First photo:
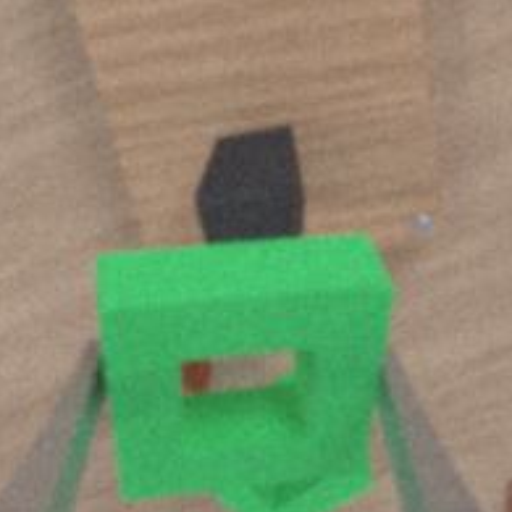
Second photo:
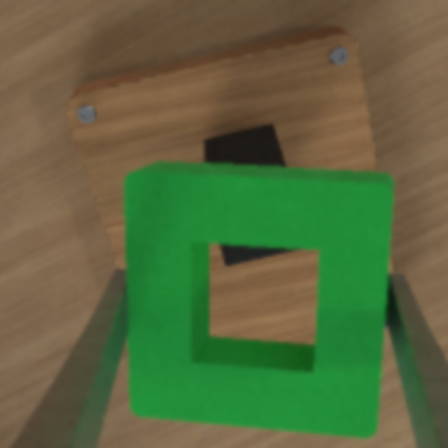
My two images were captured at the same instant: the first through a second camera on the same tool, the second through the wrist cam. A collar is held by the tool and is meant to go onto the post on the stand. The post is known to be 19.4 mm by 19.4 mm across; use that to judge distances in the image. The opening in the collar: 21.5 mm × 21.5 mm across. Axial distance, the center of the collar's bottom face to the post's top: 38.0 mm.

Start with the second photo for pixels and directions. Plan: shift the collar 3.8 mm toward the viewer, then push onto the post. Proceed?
No. That move goes the wrong way. Swing the collar's rear end 12 degrees to the right and 13 degrees away from the viewer, pivoting on its leading end. Roll it 13 degrees anticlockwise, as seen from its rear end. Move the collar 3.8 mm away from the viewer. Then slide it straight on.
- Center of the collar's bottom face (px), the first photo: (234, 346)
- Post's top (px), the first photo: (247, 237)
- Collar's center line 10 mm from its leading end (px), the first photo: (244, 386)
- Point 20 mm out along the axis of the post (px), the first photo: (239, 280)
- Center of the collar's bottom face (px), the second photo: (266, 285)
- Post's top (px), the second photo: (256, 224)
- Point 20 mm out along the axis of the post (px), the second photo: (263, 261)
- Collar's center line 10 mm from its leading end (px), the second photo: (257, 301)
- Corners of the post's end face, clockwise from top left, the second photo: (216, 201), (282, 186), (296, 246), (232, 261)
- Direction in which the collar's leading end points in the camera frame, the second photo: [0.15, -0.27, 0.95]
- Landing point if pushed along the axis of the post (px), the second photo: (253, 209)
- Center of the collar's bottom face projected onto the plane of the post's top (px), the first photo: (251, 253)
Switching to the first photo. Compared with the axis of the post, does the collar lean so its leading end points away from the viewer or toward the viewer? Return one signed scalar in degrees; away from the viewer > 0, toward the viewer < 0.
-9
